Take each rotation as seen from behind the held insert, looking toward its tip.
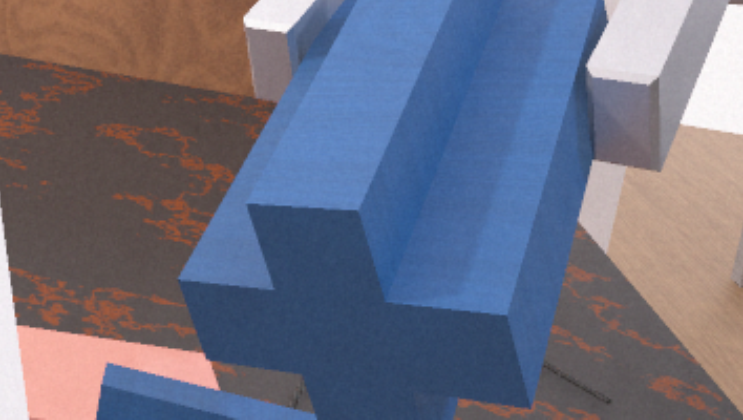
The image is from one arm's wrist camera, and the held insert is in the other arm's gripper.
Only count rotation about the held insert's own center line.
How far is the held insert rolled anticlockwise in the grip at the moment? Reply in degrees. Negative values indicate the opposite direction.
-7
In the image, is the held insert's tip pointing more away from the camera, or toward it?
Toward
